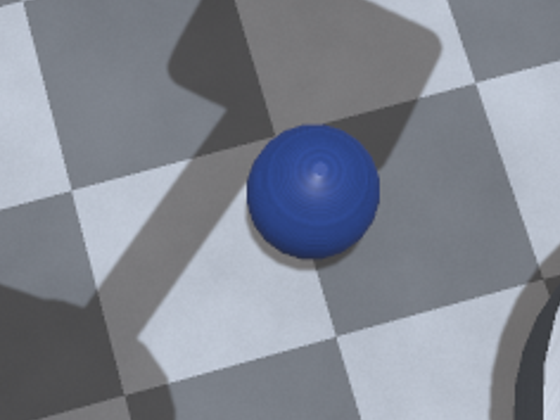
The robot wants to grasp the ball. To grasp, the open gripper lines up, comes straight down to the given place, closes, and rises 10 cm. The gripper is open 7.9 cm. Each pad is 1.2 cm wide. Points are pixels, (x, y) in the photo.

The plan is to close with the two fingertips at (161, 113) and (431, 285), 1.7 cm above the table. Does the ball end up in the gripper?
Yes
